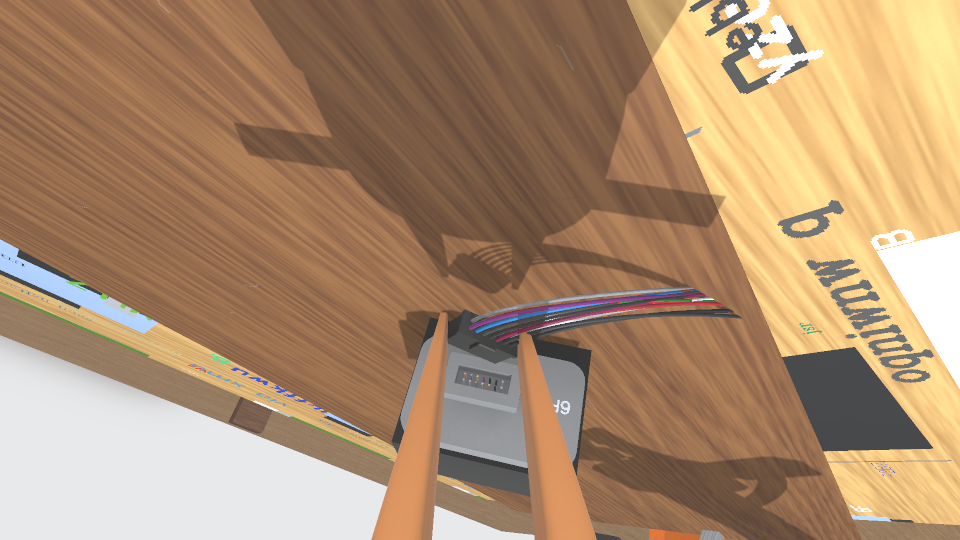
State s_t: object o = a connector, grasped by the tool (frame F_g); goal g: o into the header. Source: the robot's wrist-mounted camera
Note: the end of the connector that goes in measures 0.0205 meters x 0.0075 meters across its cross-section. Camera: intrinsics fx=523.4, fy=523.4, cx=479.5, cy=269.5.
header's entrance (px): [483, 379]
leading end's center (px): [472, 343]
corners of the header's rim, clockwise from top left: [459, 364], [511, 375], [507, 394], [454, 382]
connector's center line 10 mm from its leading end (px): [484, 336]
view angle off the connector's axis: 28 degrees
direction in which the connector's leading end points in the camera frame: [-0.44, 0.33, 0.84]
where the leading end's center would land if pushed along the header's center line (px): [472, 371]
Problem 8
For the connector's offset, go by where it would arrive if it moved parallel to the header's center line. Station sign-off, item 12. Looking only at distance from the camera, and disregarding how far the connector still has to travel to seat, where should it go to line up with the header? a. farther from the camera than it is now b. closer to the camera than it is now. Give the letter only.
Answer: b
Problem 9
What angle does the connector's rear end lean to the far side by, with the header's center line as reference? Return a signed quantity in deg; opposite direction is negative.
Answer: -12
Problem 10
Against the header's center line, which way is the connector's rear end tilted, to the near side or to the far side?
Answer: near side
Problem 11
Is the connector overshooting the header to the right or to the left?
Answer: left
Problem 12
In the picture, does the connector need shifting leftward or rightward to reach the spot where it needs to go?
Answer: It needs shifting rightward.
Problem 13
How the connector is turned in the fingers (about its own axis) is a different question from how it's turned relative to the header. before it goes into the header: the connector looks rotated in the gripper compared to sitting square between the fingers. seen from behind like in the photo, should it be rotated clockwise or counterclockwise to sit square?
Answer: counterclockwise
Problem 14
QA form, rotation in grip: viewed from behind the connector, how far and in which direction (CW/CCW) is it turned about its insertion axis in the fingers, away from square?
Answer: 17° CW
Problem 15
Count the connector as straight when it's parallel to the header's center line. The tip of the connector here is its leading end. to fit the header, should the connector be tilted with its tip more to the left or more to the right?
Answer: right
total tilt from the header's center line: 28 degrees
